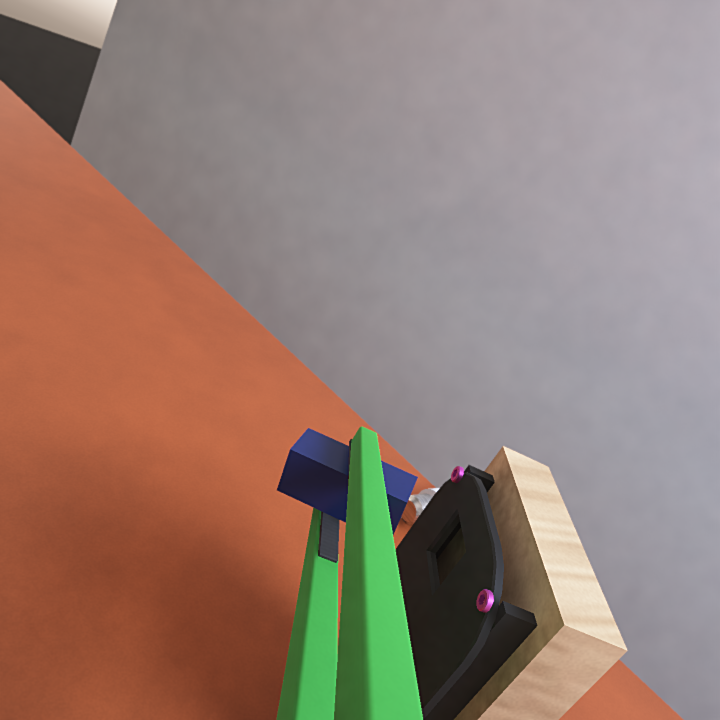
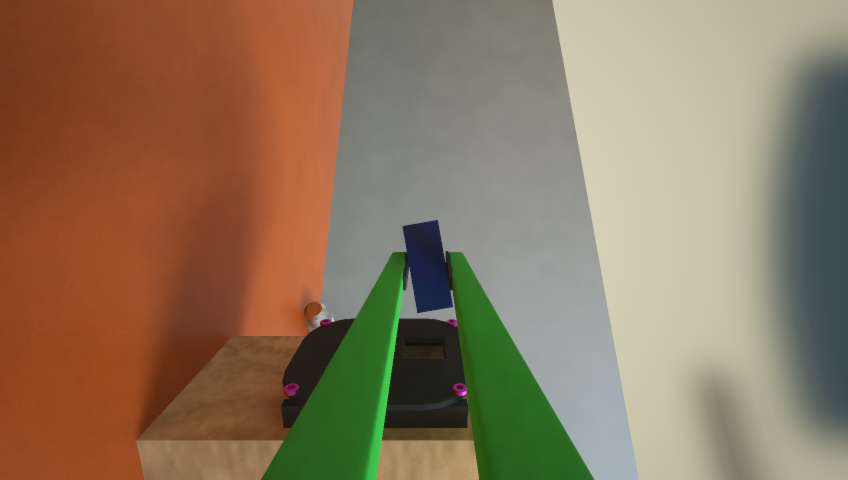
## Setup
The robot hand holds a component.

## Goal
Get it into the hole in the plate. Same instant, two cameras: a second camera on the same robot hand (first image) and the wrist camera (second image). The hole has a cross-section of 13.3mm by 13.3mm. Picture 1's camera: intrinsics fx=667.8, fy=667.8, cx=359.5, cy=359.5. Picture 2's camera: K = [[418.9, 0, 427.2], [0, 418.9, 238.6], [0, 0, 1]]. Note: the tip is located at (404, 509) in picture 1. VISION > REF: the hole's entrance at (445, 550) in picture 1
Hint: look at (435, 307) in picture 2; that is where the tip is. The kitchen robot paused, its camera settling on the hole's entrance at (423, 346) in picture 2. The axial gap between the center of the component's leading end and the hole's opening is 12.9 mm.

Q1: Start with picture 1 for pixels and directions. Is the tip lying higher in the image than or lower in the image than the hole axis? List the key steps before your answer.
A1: Tip at (404, 509), hole at (445, 550)
Gap along the axis ≈ 12.9 mm
Pushed straight in, it lands at (452, 529)
Its miss has a component of 22.2 px toward the top of the picture
Scale that way ≈ 4.39 px/mm
Offset = 22.2 / 4.39 = 5.1 mm
Answer: Higher
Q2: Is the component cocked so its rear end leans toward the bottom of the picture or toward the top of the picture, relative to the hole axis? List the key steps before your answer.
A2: Tip at (404, 509)
20 mm back along its center line: (325, 473)
If it were straight, that would be at (326, 476)
The difference has a component of 3.0 px toward the top of the picture
At about 4.45 px/mm, that's 3.0 / 4.45 = 0.7 mm
Its rear end leans asin(0.7 / 20) = 2° that way, so its tip points toward the bottom of the picture
Answer: Up
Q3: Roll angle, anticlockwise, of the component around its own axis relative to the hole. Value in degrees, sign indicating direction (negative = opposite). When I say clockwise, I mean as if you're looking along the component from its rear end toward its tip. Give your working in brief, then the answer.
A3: Across its tip, its midline runs from (395, 529) to (412, 489)
Matched to the hole, that would run from (395, 529) to (412, 489)
So it's rolled about 0°
Answer: 0
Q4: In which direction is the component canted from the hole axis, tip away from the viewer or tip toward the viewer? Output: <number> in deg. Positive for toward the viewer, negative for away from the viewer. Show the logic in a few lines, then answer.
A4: If it were straight, the component would be seen about 70° from end-on
It's seen about 90° from end-on
Its rear end leans 90 - 70 = 20° away from the viewer, so its tip points toward the viewer
Answer: 20
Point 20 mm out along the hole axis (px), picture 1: (368, 519)
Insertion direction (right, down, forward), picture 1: [0.89, 0.42, 0.21]
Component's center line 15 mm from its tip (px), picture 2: (427, 263)
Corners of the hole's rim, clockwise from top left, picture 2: (404, 337), (442, 337), (443, 357), (402, 357)
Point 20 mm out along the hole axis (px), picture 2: (423, 291)
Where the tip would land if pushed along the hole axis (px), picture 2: (435, 342)
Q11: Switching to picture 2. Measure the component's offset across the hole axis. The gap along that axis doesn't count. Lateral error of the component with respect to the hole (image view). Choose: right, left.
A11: Right
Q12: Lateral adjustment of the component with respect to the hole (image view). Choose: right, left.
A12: Left
